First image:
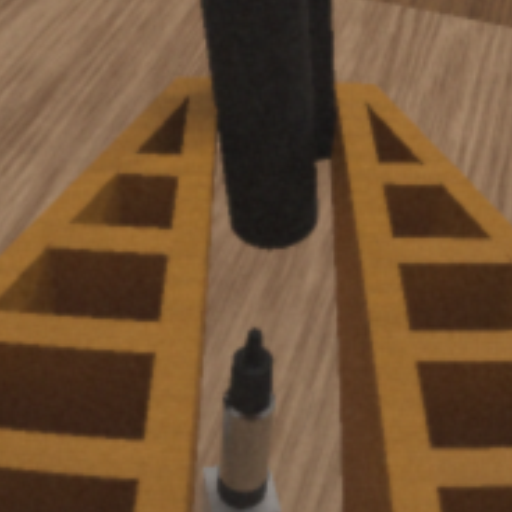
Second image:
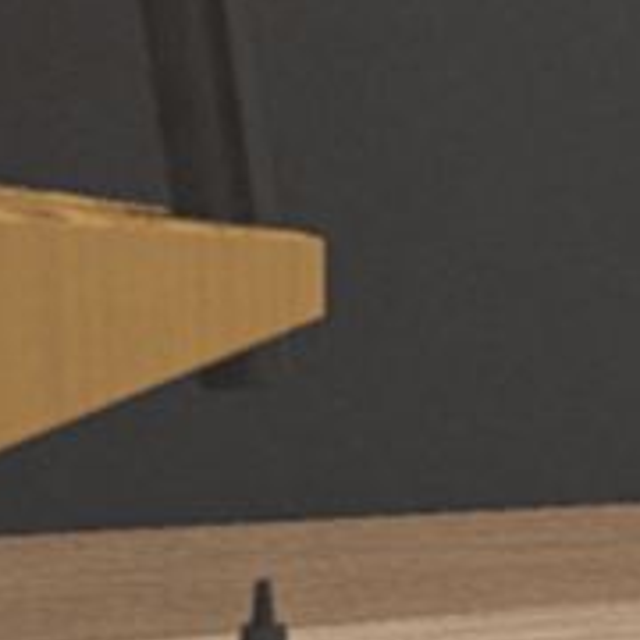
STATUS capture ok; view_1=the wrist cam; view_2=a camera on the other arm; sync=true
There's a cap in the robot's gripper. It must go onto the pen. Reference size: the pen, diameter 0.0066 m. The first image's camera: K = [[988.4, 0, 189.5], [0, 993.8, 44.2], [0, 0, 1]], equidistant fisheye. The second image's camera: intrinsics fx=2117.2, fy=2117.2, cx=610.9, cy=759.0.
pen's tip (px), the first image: [255, 333]
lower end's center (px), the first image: [274, 217]
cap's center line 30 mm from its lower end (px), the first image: [255, 14]
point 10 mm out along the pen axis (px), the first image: [259, 283]
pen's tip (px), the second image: [263, 580]
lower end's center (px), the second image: [244, 382]
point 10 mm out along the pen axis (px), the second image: [262, 500]
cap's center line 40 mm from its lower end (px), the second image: [189, 20]
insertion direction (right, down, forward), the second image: [-0.05, 0.93, 0.36]
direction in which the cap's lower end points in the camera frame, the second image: [0.10, 0.94, 0.32]
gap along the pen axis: 25 mm
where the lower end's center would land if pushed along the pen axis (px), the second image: [247, 586]
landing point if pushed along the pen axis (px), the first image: [262, 349]
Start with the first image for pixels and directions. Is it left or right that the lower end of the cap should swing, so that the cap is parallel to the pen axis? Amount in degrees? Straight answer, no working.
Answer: left, 7 degrees
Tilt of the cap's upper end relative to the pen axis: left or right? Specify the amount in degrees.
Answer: left, 7 degrees
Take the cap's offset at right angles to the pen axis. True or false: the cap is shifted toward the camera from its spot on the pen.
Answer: True
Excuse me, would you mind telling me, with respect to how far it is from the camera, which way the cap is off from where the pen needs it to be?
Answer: Too near the camera
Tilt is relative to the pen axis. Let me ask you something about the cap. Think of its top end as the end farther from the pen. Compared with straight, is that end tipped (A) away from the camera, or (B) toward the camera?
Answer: B
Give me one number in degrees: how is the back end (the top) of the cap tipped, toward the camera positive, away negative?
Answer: +5°
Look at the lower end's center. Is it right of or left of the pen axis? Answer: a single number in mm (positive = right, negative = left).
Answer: 1
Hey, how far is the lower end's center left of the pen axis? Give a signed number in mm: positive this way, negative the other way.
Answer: -1
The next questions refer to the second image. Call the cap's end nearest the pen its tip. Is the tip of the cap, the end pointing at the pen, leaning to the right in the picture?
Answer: Yes
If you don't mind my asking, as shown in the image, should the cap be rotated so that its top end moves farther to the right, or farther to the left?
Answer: Its top end should move 8° farther to the right.
